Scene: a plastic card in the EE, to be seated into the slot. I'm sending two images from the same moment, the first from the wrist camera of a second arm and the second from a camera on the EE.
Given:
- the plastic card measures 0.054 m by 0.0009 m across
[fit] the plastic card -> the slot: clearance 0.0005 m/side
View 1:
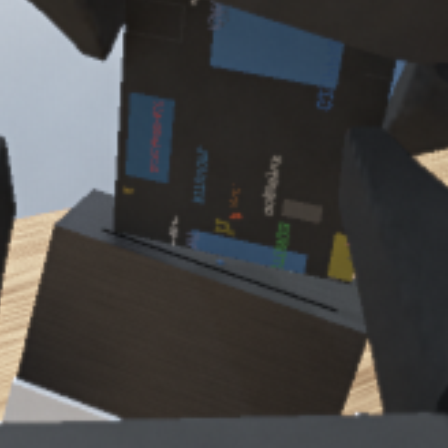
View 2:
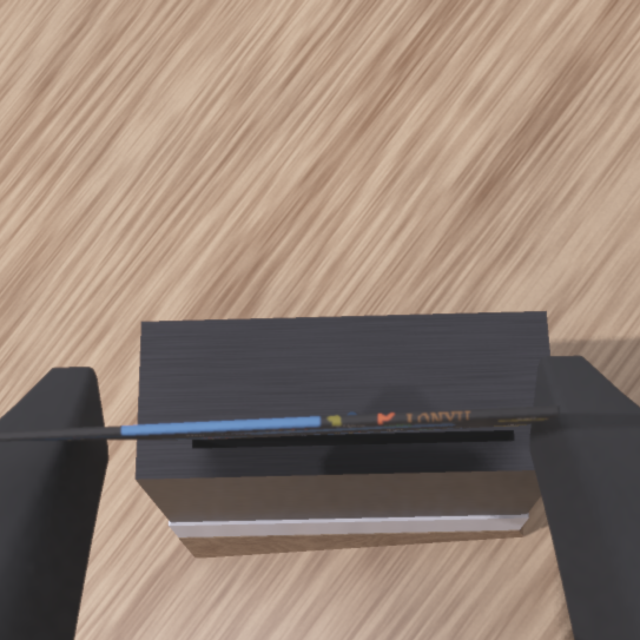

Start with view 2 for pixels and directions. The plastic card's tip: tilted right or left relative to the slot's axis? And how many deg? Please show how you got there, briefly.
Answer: Tip at (362, 430)
50 mm back along its center line: (319, 427)
If it were straight, that would be at (365, 326)
The difference has a component of 46.5 px left
At about 7.98 px/mm, that's 46.5 / 7.98 = 5.8 mm
Its tail end leans asin(5.8 / 50) = 7° that way, so its tip points right
Answer: 7° right

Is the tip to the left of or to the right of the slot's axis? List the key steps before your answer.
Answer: Tip at (362, 430), slot at (352, 439)
Gap along the axis ≈ 3.5 mm
Pushed straight in, it lands at (361, 435)
Its miss has a component of 9.1 px right
Scale that way ≈ 5.85 px/mm
Offset = 9.1 / 5.85 = 1.6 mm
Answer: Right

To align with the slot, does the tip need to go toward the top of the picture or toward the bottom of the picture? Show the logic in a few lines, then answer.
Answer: Tip at (362, 430), slot at (352, 439)
Gap along the axis ≈ 3.5 mm
Pushed straight in, it lands at (361, 435)
Its miss has a component of 3.9 px toward the top of the picture
Scale that way ≈ 5.68 px/mm
Offset = 3.9 / 5.68 = 0.7 mm
Answer: Down

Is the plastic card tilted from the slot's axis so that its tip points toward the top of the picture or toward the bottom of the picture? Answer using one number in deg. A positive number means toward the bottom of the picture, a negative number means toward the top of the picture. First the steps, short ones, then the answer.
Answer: Tip at (362, 430)
50 mm back along its center line: (319, 427)
If it were straight, that would be at (365, 326)
The difference has a component of 95.5 px toward the bottom of the picture
At about 7.6 px/mm, that's 95.5 / 7.6 = 12.6 mm
Its tail end leans asin(12.6 / 50) = 15° that way, so its tip points toward the top of the picture
Answer: -15
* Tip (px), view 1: (229, 256)
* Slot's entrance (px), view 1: (217, 269)
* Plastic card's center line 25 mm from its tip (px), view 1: (241, 159)
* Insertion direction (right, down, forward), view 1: [-0.26, 0.93, 0.25]
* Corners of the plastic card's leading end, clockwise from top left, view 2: (213, 434), (516, 420), (516, 425), (213, 439)
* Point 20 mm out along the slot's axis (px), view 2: (352, 406)
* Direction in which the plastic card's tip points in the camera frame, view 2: [0.14, 0.09, 0.99]
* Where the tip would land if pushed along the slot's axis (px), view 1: (224, 270)

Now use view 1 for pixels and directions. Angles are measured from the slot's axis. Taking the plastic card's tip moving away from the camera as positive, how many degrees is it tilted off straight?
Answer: 14°

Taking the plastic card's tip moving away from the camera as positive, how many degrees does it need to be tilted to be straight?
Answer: -14°
